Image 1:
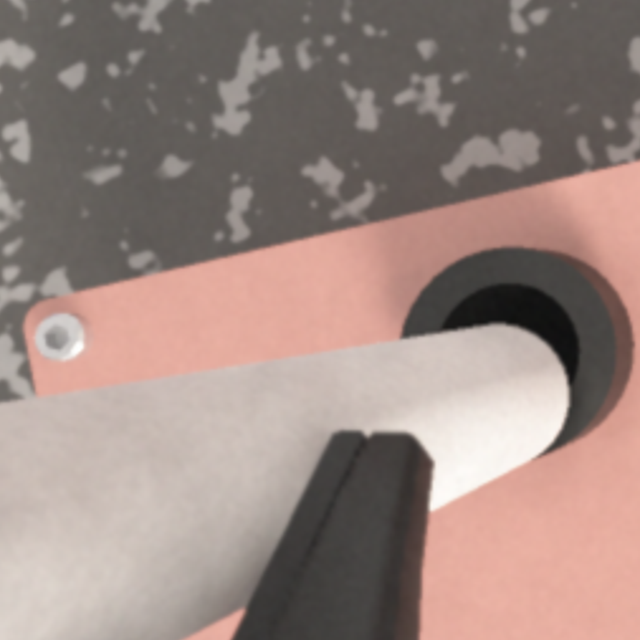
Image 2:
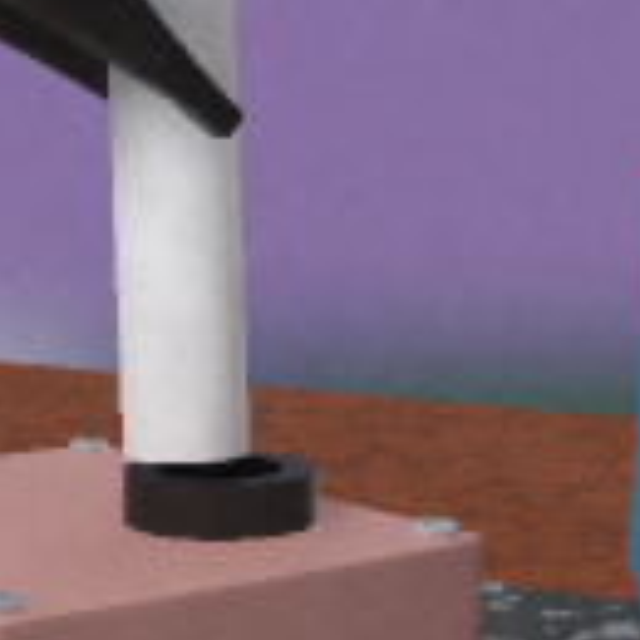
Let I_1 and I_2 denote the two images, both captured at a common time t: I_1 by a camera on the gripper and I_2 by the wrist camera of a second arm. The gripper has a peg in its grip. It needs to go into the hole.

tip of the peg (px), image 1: [496, 396]
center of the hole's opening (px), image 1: [507, 354]
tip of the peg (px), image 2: [186, 451]
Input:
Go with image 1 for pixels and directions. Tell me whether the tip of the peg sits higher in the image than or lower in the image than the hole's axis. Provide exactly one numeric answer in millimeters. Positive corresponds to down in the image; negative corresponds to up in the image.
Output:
4.9
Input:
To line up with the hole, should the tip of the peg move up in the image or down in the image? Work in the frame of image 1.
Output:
up
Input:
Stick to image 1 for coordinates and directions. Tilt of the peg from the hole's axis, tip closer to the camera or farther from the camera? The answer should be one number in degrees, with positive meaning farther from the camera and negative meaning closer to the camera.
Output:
-1
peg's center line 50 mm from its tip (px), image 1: [174, 502]
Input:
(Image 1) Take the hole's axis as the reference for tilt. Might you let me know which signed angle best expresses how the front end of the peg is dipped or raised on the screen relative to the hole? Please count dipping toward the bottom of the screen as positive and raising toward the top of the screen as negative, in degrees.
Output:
-2°
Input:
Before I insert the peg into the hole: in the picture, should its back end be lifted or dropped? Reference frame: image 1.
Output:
Lifted
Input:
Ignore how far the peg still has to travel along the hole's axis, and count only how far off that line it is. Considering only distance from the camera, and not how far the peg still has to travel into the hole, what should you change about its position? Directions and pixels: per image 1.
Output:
Move it closer to the camera
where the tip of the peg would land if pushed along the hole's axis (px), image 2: [186, 470]
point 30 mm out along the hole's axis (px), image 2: [219, 255]
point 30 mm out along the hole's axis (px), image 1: [371, 377]
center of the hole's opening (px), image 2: [220, 467]
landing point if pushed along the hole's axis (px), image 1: [505, 394]
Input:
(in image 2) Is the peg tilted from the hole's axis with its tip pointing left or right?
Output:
right
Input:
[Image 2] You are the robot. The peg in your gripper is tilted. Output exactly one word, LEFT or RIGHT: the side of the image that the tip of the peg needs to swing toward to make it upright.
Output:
LEFT
